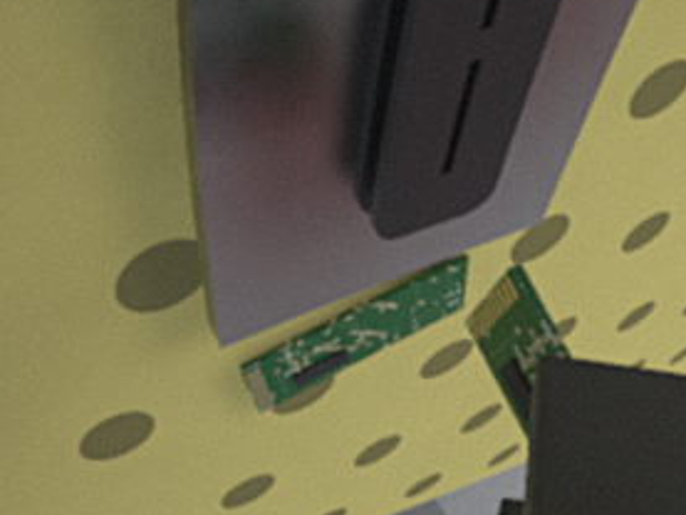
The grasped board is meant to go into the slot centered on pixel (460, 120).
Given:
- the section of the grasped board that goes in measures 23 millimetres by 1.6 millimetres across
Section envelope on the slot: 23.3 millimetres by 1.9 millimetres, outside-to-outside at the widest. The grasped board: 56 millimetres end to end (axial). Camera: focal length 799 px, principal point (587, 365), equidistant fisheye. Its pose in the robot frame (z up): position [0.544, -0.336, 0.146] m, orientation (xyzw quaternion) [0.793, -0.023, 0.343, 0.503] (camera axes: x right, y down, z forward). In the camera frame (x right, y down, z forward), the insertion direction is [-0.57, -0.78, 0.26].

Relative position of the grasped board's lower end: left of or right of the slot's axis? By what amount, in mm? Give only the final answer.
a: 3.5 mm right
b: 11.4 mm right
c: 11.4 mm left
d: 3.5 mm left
c
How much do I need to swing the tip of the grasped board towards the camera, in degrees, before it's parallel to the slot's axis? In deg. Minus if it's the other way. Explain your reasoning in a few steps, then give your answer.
Tip at (489, 293)
10 mm back along its center line: (521, 353)
If it were straight, that would be at (526, 346)
The difference has a component of 4.5 px farther from the camera
At about 2.25 px/mm, that's 4.5 / 2.25 = 2.0 mm
Its tail end leans asin(2.0 / 10) = 12° that way, so its tip points closer to the camera
=> -12
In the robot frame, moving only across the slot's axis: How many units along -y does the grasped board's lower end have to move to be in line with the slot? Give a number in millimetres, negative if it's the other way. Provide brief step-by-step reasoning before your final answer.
Move right ≈ 11.4 mm, along [0.84, 0.54, 0.00]
Move farther from the camera ≈ -9.7 mm, along [0.54, -0.84, 0.00]
y: 11.4 × 0.54 + -9.7 × -0.84 = 14.3 mm
=> -14.3
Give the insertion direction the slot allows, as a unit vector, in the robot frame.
[0.00, 0.00, -1.00]
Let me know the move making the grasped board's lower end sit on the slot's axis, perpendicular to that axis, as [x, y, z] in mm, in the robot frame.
[4.3, 14.4, 0.0]
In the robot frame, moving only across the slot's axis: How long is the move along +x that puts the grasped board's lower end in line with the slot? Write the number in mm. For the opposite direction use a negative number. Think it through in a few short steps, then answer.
Move right ≈ 11.4 mm, along [0.84, 0.54, 0.00]
Move farther from the camera ≈ -9.7 mm, along [0.54, -0.84, 0.00]
x: 11.4 × 0.84 + -9.7 × 0.54 = 4.3 mm
=> 4.3
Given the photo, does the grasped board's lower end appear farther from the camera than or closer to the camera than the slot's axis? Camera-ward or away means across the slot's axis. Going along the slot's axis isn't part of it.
farther
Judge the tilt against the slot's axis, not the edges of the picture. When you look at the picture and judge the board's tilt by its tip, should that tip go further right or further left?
The tip should go further left.
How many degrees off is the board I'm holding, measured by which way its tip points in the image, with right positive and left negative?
8°
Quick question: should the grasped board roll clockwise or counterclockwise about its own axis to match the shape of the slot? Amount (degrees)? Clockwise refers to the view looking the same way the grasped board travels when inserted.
2° clockwise
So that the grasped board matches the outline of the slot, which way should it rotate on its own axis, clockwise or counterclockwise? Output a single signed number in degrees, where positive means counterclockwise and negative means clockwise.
-2
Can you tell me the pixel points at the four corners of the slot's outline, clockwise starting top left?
(470, 61), (482, 58), (451, 172), (440, 175)
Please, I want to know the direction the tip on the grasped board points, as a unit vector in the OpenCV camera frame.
[-0.48, -0.88, 0.06]
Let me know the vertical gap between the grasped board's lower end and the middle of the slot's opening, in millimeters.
21.2
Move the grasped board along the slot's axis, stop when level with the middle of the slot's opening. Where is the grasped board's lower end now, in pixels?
(419, 192)
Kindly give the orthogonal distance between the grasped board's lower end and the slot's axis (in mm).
15.0
